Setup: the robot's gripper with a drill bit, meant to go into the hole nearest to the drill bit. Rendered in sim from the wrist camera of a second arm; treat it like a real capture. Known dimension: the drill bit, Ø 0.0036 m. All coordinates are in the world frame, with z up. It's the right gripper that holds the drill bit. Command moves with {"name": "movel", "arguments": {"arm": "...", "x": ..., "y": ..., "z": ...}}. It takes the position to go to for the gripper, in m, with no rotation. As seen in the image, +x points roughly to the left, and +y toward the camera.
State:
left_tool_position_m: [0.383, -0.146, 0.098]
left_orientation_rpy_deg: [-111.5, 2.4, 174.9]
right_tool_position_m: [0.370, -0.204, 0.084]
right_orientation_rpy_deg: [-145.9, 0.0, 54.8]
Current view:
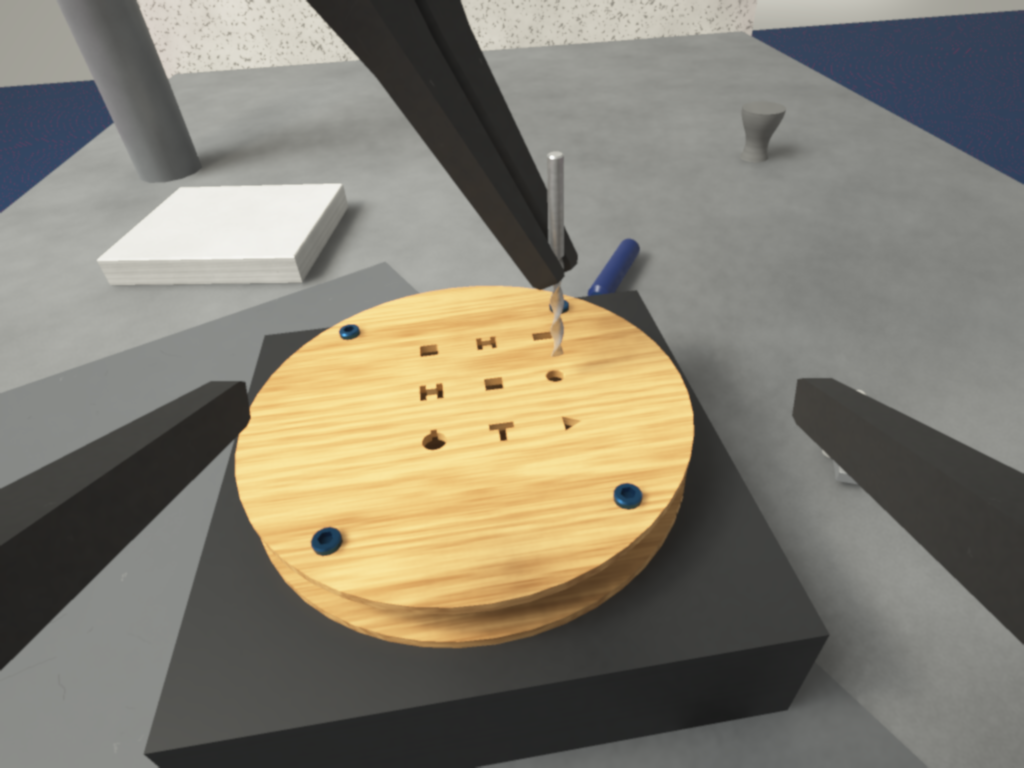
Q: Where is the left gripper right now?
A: [0.383, -0.146, 0.098]
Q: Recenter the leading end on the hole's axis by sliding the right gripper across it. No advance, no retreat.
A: {"name": "movel", "arguments": {"arm": "right", "x": 0.371, "y": -0.204, "z": 0.084}}
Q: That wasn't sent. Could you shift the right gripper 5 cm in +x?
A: {"name": "movel", "arguments": {"arm": "right", "x": 0.420, "y": -0.204, "z": 0.084}}
